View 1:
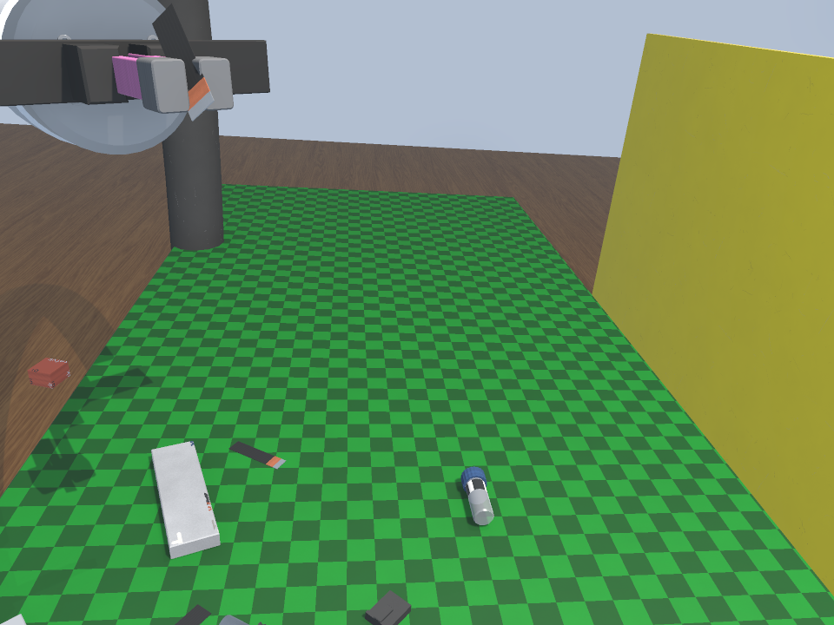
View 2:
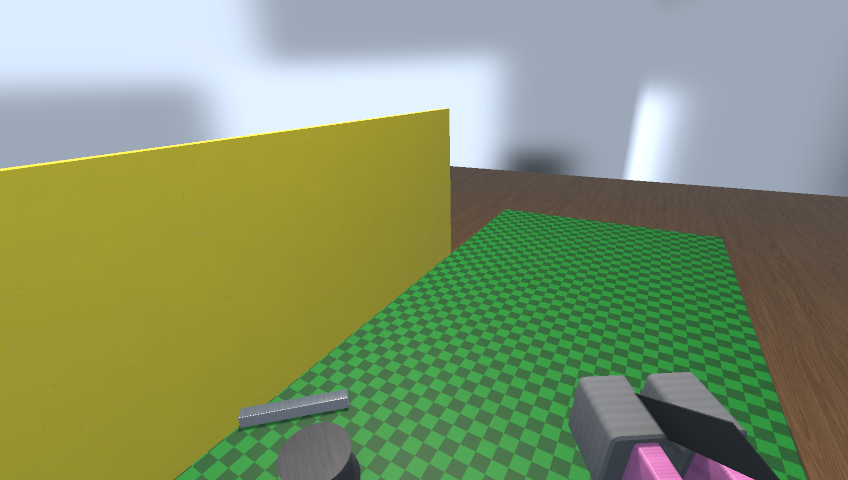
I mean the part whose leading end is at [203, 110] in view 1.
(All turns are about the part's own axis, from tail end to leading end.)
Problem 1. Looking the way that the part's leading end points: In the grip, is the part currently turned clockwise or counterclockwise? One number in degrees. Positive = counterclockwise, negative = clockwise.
32

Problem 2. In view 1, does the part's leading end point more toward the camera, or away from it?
toward

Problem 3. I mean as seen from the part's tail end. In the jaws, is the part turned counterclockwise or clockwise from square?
counterclockwise

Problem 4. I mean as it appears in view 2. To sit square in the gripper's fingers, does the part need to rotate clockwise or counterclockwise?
clockwise
